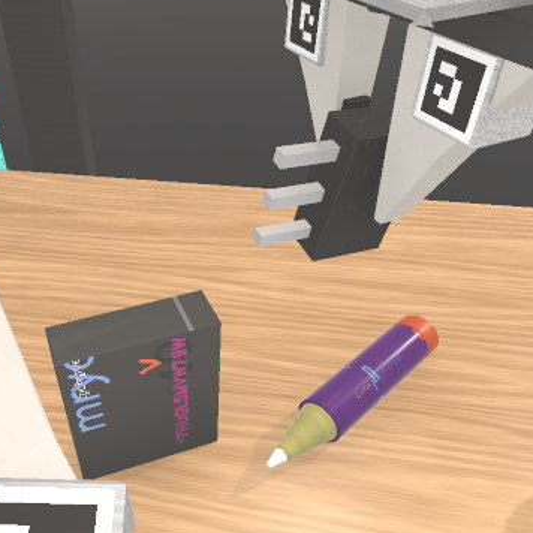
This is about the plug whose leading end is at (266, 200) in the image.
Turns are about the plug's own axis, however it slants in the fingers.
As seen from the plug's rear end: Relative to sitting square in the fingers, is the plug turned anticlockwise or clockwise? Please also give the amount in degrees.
Anticlockwise, 8.4°

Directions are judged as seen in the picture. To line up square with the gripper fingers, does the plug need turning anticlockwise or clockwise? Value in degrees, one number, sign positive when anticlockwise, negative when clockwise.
8.4

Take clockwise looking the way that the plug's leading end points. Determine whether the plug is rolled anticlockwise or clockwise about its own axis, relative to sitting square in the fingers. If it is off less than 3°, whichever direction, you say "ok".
Anticlockwise
